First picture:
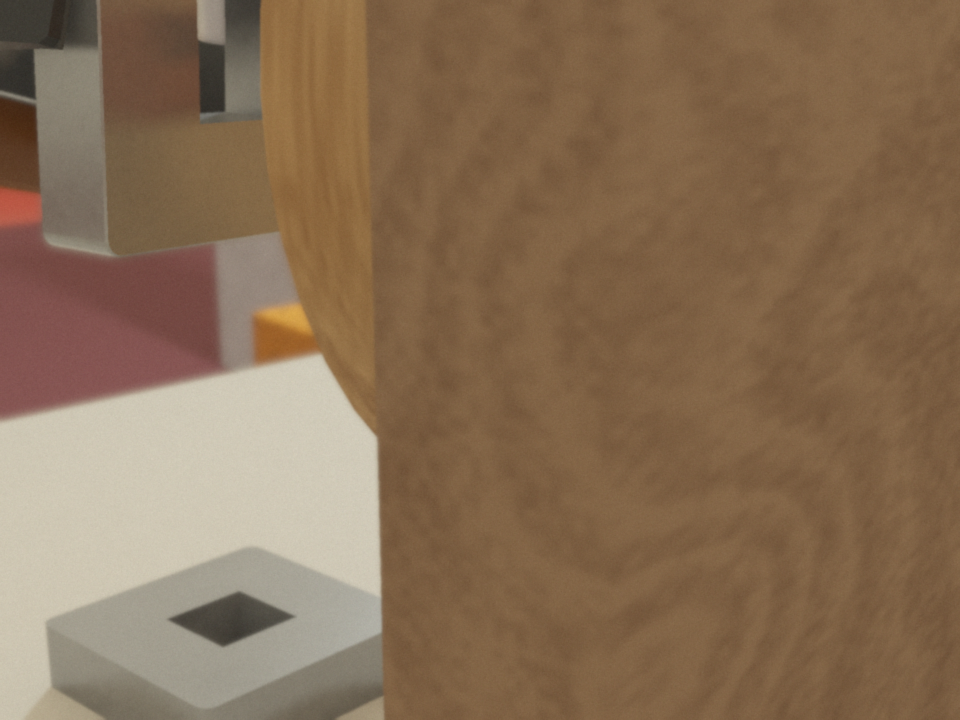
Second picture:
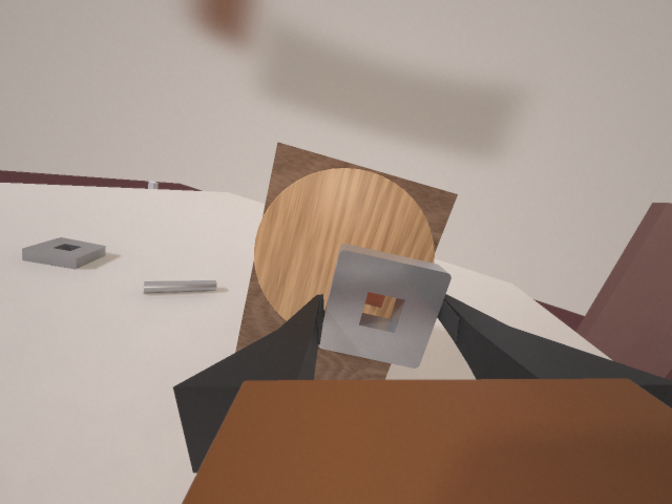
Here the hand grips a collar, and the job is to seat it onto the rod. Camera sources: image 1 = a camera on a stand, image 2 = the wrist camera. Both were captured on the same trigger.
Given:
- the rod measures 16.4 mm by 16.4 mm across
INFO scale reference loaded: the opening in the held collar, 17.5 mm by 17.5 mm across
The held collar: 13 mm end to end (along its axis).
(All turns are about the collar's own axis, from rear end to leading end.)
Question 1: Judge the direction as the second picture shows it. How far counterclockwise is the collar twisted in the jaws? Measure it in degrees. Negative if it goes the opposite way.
-15
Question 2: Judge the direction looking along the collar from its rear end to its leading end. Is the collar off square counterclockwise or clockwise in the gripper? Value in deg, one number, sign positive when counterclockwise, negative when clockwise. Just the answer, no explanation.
-15
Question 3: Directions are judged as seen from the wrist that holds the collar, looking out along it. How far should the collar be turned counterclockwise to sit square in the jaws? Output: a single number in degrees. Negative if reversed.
+15
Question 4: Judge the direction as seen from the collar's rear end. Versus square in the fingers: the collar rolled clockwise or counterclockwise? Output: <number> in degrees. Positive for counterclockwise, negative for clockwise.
-15
